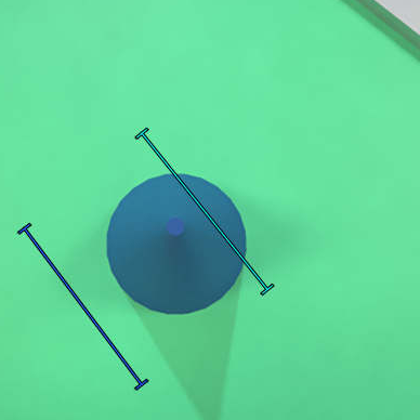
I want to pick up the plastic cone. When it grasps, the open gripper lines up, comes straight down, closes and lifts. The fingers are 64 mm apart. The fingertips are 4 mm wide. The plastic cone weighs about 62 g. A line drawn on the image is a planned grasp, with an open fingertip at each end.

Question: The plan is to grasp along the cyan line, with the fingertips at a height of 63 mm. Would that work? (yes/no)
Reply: no
